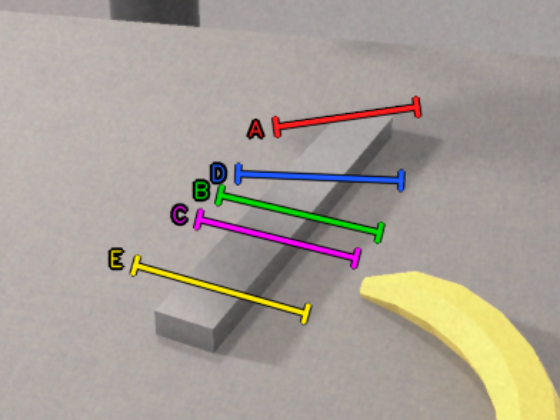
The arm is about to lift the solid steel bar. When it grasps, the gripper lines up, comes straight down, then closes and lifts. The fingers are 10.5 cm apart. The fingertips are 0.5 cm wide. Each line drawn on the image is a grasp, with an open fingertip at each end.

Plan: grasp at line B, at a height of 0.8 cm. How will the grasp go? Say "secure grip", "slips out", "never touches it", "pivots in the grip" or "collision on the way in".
secure grip
